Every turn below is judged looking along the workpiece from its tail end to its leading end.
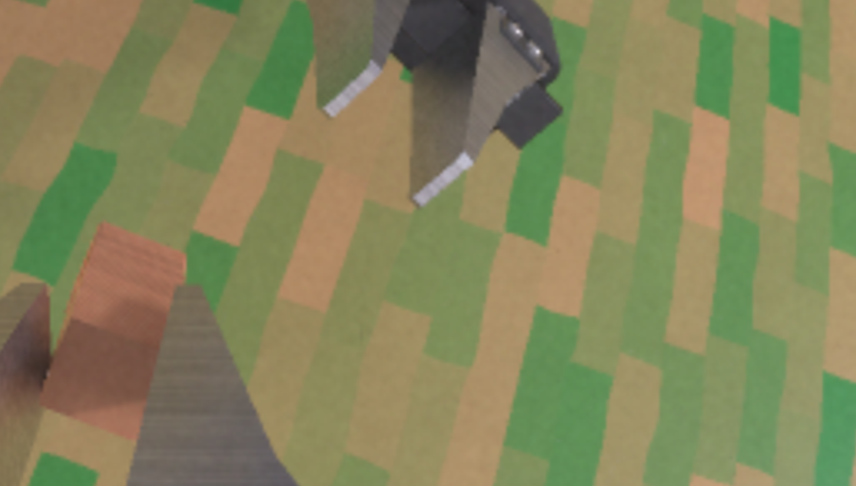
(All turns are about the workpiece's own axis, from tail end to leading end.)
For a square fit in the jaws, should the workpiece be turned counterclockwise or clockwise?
Counterclockwise
